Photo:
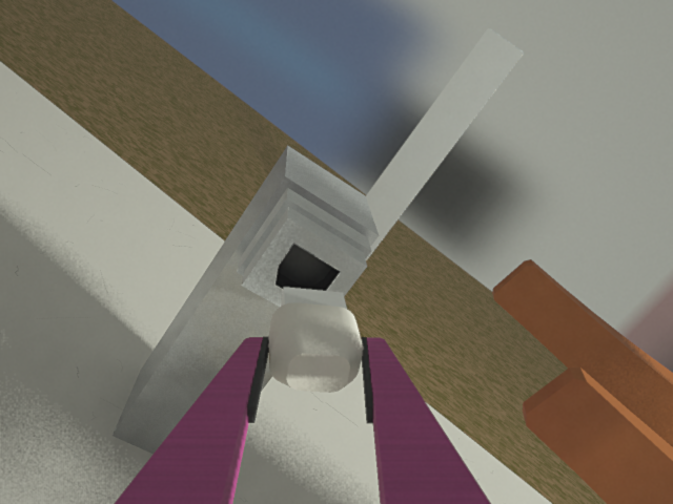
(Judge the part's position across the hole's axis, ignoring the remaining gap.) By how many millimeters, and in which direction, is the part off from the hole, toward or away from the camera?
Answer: 1.2 mm away from the camera
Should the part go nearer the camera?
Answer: Yes
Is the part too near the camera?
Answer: No
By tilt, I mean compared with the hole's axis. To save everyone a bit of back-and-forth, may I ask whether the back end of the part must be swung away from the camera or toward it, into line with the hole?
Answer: Toward
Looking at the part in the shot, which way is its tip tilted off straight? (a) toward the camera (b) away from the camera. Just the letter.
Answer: a
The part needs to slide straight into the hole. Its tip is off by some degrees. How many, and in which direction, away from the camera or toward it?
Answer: 2.2 degrees, toward the camera.
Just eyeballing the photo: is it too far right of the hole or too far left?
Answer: It's too far right.
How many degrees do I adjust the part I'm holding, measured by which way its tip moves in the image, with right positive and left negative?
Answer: 3.4°
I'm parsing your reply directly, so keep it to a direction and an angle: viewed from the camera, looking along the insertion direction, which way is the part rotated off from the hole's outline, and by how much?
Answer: counterclockwise 24.8°
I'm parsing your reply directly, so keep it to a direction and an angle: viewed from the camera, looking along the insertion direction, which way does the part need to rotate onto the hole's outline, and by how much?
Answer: clockwise 24.8°
